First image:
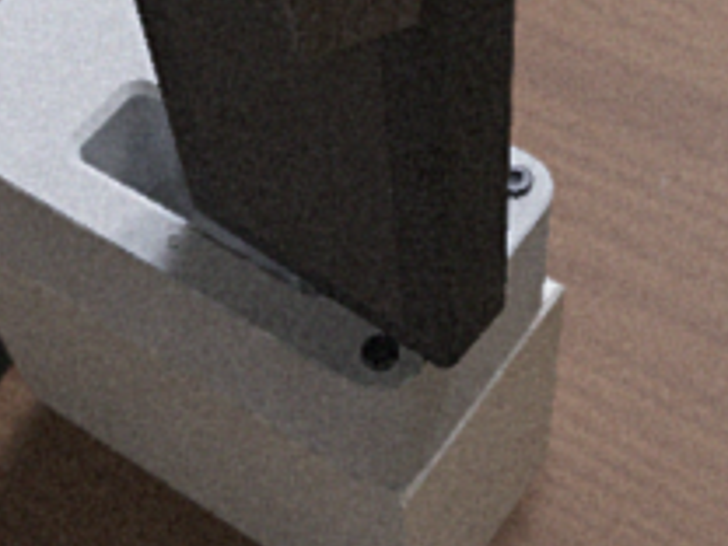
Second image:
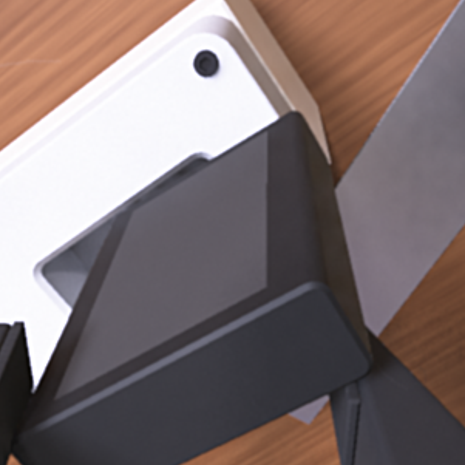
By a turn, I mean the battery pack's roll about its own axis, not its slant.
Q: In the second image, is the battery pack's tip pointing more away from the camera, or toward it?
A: Away
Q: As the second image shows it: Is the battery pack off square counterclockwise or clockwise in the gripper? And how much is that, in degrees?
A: Counterclockwise, 32°
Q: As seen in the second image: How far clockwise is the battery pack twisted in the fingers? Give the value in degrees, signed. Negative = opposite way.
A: -32
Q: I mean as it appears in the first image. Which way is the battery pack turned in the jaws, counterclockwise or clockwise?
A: Counterclockwise
